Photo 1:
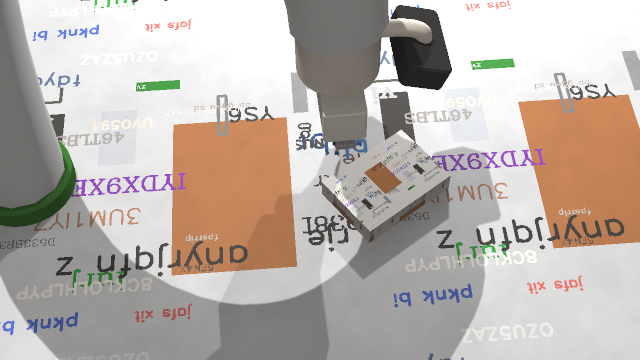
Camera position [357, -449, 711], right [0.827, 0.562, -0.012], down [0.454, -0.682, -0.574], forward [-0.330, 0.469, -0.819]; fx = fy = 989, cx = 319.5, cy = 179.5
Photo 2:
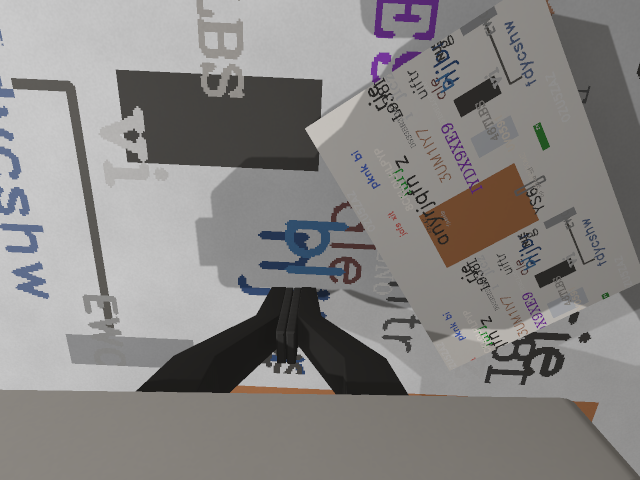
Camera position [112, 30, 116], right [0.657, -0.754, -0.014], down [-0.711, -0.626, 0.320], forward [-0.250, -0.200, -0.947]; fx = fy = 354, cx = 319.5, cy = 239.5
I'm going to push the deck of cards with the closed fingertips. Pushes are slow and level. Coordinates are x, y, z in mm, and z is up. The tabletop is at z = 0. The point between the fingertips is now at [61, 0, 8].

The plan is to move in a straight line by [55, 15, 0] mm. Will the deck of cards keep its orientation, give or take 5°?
No

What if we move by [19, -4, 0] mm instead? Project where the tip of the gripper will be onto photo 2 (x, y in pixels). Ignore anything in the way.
[340, 271]

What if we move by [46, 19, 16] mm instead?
[346, 168]

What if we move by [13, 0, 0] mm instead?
[318, 275]

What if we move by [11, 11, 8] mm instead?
[289, 268]

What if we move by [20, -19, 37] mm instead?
[397, 368]
